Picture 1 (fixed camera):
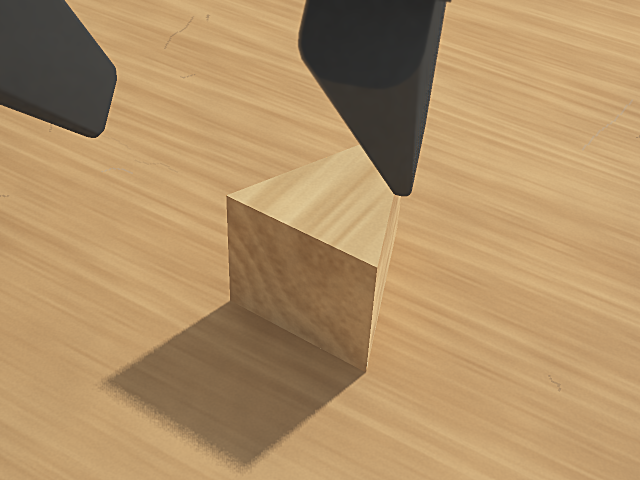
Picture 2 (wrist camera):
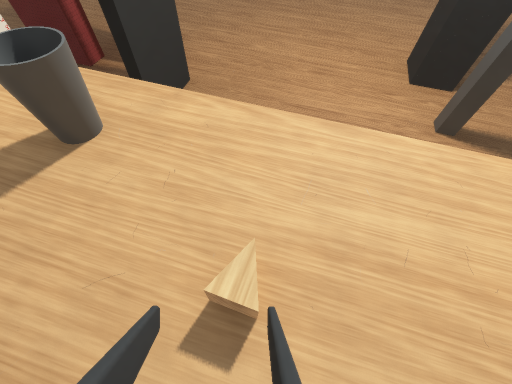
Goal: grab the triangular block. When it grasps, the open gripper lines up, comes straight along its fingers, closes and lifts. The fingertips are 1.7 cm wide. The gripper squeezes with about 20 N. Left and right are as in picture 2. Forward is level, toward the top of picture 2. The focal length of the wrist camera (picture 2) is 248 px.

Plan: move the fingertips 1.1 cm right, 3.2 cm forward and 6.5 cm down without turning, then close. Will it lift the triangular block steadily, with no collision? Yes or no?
Yes

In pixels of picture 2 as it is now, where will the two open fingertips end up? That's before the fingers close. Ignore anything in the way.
(201, 287) and (273, 288)

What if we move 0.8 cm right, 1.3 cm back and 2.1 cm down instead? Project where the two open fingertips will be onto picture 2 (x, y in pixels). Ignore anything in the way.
(177, 345) and (277, 345)

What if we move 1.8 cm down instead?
(168, 321) and (265, 322)
